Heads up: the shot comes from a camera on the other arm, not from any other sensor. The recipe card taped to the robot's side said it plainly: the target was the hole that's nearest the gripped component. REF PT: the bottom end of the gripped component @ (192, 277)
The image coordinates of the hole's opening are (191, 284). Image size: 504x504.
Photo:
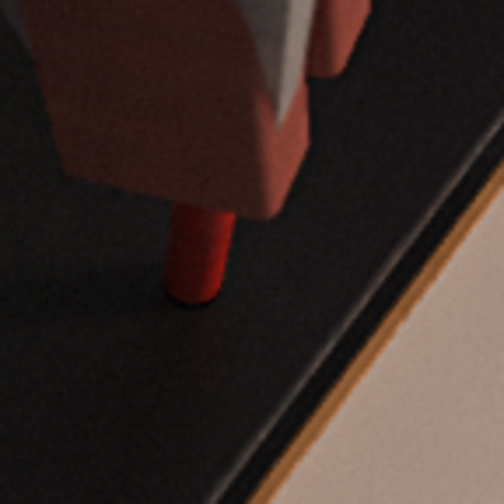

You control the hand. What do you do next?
It's lined up and straight, so guide it straight in.

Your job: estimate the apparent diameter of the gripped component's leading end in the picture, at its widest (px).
58 px

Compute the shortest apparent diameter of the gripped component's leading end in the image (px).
49 px

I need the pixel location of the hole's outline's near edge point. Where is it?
(187, 310)

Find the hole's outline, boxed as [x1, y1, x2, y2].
[161, 259, 221, 310]

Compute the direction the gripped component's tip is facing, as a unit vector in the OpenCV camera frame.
[0.01, 0.47, 0.88]

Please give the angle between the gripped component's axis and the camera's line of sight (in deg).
32 degrees

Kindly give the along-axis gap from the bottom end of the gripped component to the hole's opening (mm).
1.1 mm

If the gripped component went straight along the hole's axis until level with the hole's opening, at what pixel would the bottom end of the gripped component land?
(191, 284)
